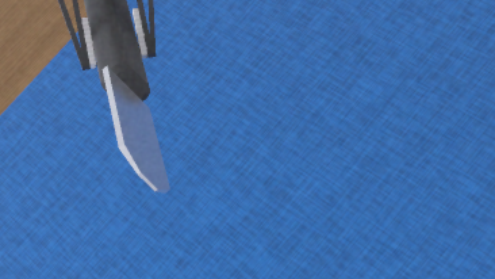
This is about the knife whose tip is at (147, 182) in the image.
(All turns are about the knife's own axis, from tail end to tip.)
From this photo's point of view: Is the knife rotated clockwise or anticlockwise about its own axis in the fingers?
Anticlockwise
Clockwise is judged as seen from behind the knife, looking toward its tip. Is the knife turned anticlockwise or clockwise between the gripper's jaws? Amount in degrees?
31° clockwise
